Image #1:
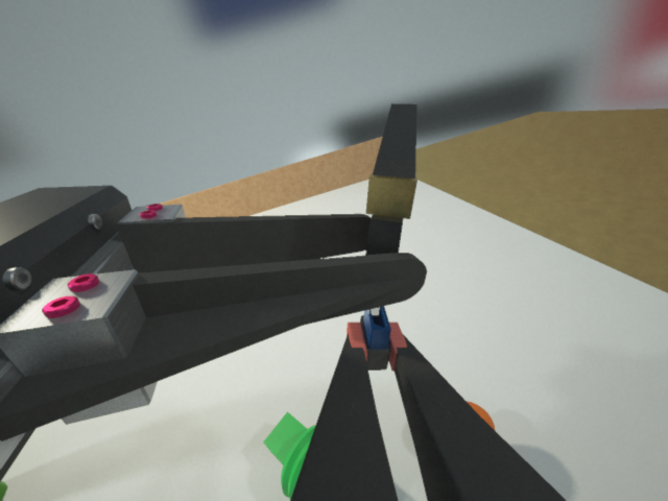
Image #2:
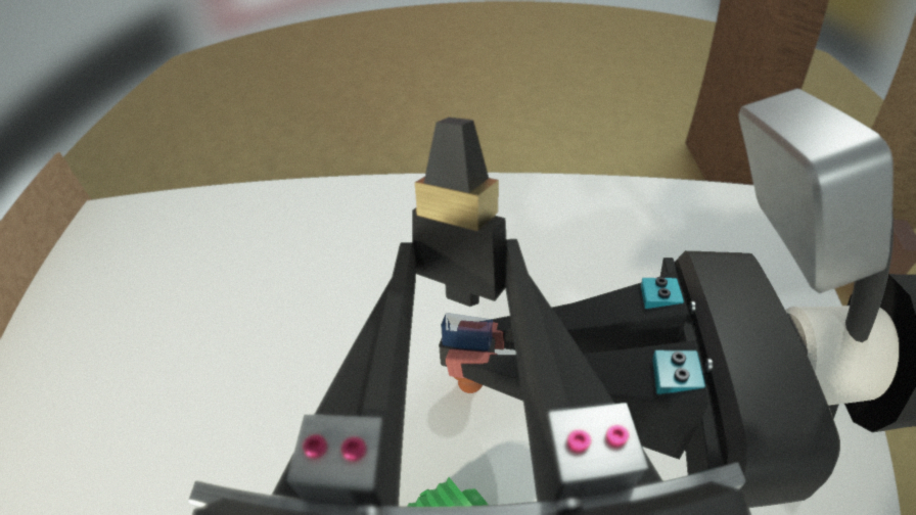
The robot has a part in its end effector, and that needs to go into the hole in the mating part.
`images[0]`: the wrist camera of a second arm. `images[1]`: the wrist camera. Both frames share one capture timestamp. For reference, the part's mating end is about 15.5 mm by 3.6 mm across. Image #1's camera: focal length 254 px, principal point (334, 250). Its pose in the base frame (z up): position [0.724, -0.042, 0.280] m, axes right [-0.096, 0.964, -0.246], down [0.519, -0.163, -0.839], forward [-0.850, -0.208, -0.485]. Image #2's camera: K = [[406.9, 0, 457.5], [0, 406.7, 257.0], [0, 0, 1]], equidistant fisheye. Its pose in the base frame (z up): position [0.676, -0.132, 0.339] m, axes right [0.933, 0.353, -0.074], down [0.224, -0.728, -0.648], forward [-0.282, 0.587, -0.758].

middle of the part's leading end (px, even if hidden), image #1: (378, 289)
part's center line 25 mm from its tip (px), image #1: (385, 238)
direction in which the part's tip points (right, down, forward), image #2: [0.03, 0.83, 0.55]
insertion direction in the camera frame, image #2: [0.03, 0.83, 0.55]
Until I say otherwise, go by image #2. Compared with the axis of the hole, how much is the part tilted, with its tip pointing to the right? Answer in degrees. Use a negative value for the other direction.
0
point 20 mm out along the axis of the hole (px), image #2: (466, 283)
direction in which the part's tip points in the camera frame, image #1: [-0.03, 0.88, 0.48]
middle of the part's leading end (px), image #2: (460, 300)
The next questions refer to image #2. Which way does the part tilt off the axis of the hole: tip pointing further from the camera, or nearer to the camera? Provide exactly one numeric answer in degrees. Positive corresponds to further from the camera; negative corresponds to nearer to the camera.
0
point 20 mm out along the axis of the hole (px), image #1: (382, 277)
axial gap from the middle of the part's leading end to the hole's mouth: 11.8 mm
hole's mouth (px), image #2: (466, 322)
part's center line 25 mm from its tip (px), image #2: (458, 246)
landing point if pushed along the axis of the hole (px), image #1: (375, 309)
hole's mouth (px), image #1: (377, 313)
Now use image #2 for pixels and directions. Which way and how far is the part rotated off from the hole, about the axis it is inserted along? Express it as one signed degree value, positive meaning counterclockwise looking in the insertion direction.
-17°
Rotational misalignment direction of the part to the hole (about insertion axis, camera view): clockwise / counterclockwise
clockwise
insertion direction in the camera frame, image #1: [-0.03, 0.88, 0.48]
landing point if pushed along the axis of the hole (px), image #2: (460, 322)
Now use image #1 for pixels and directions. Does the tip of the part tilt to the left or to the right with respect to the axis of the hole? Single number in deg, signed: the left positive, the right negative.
0
